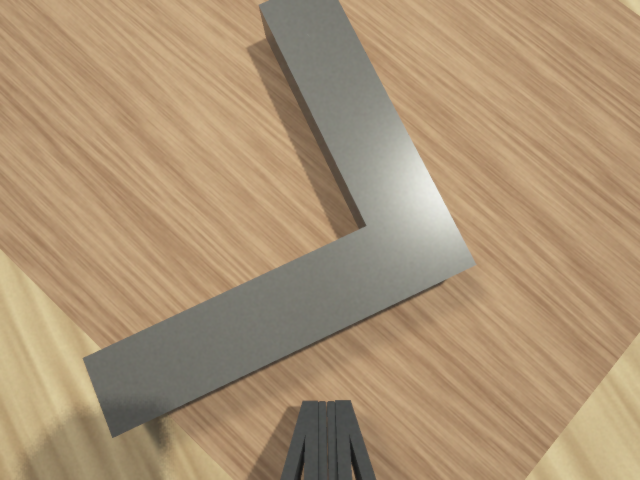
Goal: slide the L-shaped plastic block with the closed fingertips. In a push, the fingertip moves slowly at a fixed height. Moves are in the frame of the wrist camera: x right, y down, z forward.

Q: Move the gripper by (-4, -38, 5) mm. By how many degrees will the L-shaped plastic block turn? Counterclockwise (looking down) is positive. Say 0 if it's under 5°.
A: 0

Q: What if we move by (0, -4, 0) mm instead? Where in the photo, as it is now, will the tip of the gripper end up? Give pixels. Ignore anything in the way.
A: (326, 395)
